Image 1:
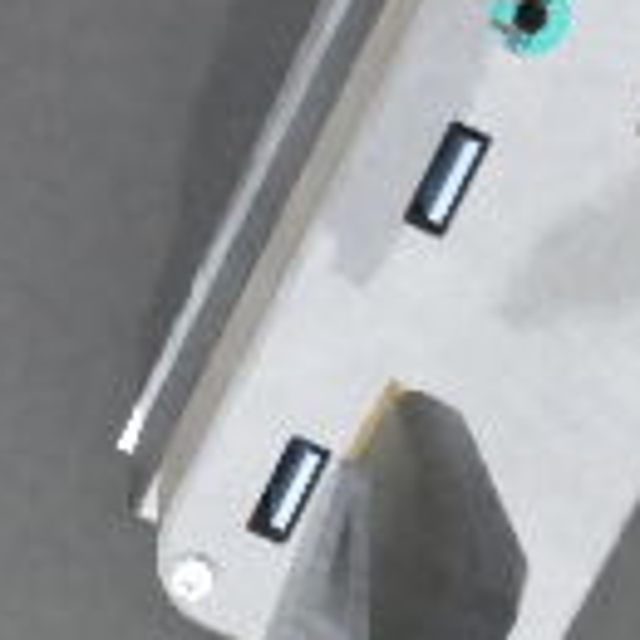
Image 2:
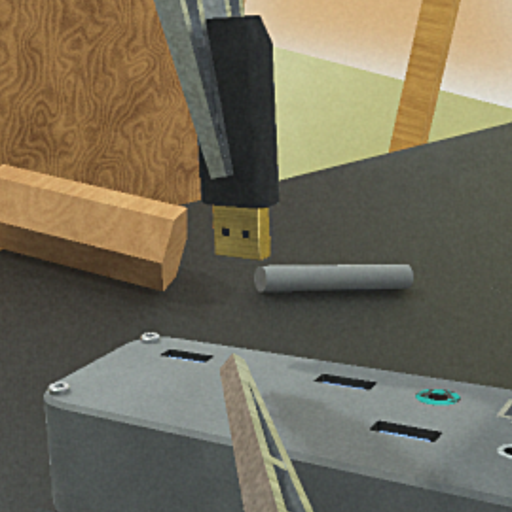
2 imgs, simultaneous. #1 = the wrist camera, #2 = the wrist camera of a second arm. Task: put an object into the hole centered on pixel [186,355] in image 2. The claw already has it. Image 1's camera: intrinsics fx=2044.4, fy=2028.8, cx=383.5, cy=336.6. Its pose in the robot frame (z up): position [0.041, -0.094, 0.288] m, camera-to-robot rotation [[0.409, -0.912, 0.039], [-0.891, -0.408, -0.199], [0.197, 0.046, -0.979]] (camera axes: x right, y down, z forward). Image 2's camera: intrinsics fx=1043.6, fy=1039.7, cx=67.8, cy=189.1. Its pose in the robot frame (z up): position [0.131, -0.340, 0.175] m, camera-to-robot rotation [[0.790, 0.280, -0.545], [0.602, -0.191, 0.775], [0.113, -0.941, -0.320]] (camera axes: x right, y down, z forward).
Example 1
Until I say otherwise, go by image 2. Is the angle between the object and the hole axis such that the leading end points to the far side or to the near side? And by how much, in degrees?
0 degrees

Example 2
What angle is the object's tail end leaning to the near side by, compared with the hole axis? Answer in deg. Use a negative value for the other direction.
0

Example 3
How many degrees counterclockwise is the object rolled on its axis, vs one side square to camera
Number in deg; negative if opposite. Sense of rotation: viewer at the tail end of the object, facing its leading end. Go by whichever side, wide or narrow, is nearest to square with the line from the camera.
-34

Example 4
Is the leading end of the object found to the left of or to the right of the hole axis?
right

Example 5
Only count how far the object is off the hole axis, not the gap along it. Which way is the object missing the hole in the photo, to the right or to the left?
It's missing it to the right.

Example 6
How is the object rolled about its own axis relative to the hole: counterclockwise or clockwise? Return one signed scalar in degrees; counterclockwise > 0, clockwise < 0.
-5

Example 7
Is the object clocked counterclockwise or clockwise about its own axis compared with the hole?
clockwise

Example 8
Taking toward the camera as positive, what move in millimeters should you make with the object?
-8.8 mm

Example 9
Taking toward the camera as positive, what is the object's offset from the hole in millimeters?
8.8 mm

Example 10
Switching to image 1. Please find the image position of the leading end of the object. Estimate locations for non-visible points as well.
(379, 437)

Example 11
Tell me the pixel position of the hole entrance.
(288, 490)

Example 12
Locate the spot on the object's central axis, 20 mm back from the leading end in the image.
(399, 507)

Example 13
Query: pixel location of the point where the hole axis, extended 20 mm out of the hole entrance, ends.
(298, 555)

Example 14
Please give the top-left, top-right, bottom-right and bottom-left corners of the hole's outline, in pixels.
(292, 433), (333, 451), (284, 547), (244, 529)

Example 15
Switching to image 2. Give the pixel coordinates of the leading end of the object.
(242, 255)

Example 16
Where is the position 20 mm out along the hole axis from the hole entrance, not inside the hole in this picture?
(181, 275)

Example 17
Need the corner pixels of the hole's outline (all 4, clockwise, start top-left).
(158, 355), (169, 348), (215, 356), (204, 363)

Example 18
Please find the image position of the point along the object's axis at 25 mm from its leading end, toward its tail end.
(236, 145)

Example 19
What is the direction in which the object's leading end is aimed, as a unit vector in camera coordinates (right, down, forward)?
[0.08, 0.98, 0.18]

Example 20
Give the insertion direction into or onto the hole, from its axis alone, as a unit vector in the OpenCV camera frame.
[0.08, 0.98, 0.18]

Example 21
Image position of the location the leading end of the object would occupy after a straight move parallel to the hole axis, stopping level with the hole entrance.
(248, 366)

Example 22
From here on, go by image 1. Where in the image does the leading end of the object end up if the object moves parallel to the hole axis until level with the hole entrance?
(357, 364)
